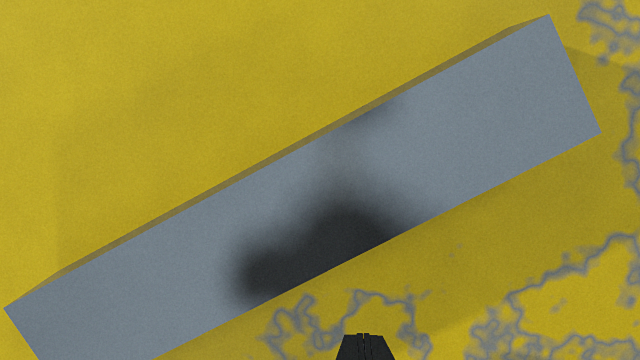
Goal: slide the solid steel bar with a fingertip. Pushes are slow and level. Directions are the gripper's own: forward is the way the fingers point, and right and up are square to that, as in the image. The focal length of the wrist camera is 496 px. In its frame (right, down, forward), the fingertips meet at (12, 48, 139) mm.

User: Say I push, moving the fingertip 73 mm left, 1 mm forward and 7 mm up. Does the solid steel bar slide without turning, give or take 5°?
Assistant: No

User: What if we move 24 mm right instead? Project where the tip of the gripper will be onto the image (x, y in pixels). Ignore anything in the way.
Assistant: (447, 352)
